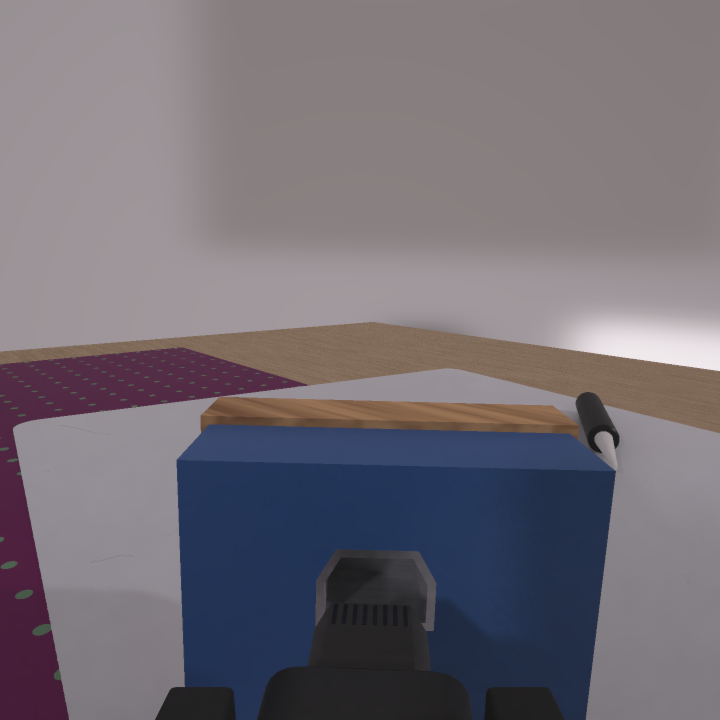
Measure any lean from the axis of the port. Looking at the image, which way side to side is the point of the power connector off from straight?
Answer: Right
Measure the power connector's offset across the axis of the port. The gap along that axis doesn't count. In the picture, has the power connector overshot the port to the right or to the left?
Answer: It has overshot to the left.
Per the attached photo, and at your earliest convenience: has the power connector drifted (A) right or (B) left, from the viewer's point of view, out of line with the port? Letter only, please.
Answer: B
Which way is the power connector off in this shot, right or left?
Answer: It's off to the left.
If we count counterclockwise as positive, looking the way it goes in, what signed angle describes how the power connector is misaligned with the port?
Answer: 2°
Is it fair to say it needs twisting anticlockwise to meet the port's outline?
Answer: No
